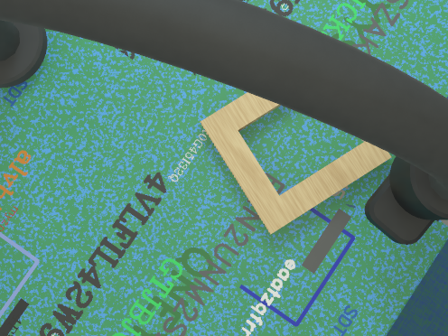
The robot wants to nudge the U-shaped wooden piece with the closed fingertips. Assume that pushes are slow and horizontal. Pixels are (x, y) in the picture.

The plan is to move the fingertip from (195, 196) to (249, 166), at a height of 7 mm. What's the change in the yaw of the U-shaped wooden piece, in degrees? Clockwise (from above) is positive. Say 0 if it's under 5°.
0
